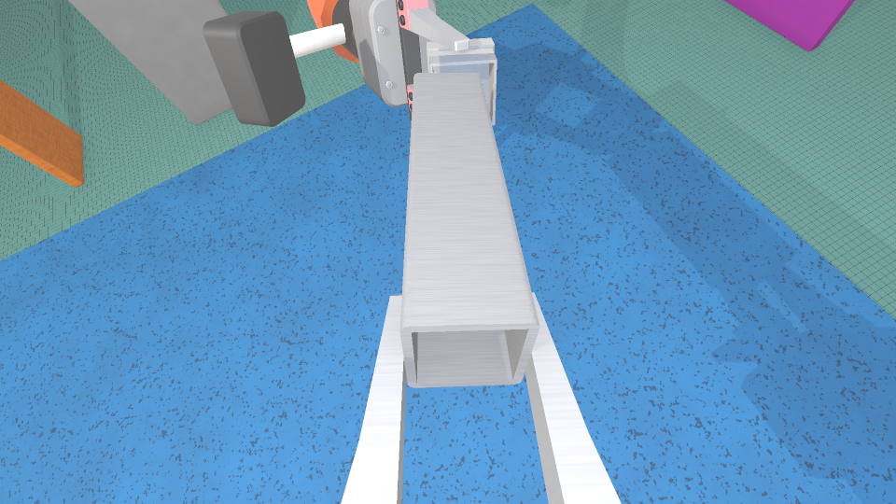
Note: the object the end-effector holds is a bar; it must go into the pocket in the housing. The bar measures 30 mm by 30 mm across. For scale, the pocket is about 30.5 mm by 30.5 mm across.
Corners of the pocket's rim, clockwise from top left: (432, 66), (494, 62), (492, 122), (436, 126)
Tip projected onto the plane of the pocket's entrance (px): (445, 89)
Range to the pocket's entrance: 21.5 cm
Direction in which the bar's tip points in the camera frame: [-0.04, -0.73, 0.69]
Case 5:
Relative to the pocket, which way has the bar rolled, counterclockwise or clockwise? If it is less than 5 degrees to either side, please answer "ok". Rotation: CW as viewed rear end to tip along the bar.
ok
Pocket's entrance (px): (463, 96)
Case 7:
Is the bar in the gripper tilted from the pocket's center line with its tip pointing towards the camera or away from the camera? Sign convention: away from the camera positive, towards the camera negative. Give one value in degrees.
-5
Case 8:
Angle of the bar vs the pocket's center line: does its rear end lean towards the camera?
No
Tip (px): (446, 105)
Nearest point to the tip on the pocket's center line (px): (466, 111)
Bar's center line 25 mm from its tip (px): (449, 132)
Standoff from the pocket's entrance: 21.0 mm
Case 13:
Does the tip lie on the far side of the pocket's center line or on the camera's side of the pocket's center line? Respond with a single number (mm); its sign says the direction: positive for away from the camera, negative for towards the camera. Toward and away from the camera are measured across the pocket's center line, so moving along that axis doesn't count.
-4.7
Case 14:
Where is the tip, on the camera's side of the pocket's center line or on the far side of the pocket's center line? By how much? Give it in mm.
4.7 mm to the camera's side
